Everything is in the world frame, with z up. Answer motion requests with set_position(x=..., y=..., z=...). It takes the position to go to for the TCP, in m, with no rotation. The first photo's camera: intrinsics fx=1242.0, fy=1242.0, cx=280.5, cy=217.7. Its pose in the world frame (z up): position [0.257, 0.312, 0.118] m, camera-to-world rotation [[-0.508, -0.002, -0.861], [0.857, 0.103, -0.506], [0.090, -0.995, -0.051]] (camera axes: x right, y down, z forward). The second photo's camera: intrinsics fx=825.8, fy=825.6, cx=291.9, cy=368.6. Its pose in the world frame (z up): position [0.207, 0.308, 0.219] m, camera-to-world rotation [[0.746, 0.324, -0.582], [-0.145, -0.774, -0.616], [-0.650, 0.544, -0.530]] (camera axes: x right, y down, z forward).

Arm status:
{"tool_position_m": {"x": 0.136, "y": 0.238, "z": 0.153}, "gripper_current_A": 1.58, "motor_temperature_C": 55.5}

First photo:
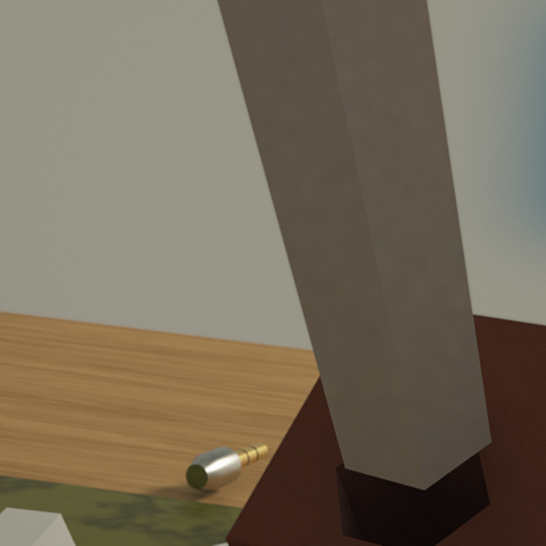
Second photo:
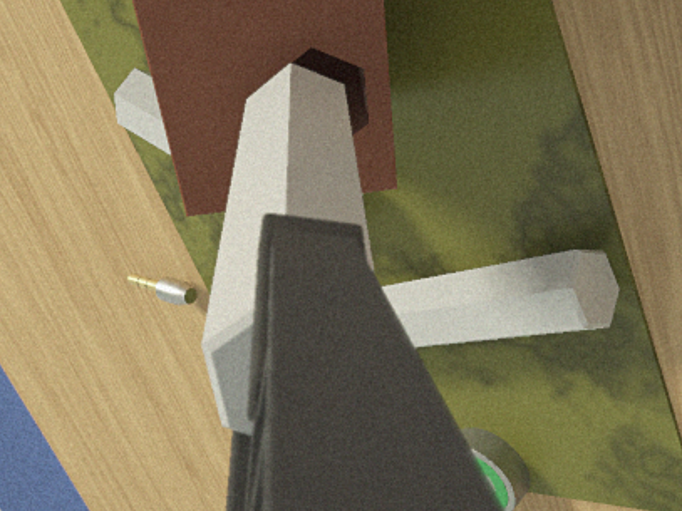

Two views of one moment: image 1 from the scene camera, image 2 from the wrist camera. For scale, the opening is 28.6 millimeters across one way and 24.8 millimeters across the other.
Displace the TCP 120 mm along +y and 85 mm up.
set_position(x=0.136, y=0.358, z=0.238)
